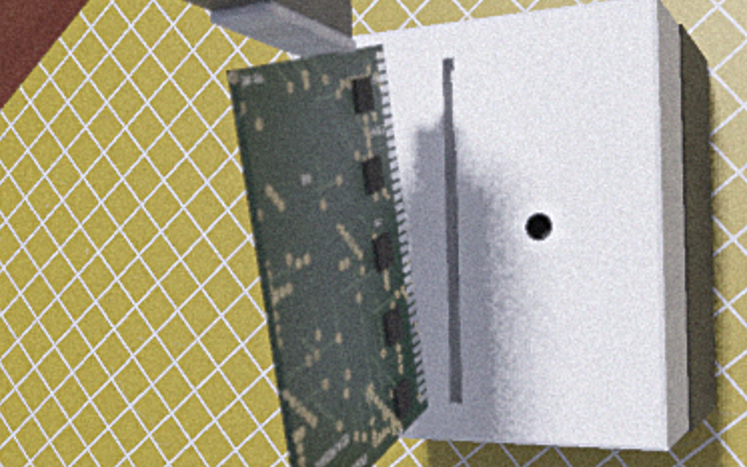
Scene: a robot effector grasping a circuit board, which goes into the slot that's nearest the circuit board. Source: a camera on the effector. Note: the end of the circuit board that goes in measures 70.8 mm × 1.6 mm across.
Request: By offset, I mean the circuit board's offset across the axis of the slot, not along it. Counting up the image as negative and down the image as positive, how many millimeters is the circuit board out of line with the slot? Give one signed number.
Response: +1.2 mm
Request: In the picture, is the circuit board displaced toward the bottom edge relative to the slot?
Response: Yes
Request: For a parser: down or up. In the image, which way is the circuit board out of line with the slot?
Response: down
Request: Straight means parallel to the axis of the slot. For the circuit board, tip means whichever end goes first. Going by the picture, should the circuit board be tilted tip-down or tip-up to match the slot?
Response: tip-down
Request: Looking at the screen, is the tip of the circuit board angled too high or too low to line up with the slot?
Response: Too high
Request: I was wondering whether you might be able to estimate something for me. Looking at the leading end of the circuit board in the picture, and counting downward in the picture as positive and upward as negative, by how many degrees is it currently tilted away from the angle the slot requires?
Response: -15°
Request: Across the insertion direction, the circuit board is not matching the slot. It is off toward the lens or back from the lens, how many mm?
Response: Back from the lens, 2.1 mm.
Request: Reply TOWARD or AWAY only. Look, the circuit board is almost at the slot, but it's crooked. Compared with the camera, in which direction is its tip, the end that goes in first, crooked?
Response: AWAY
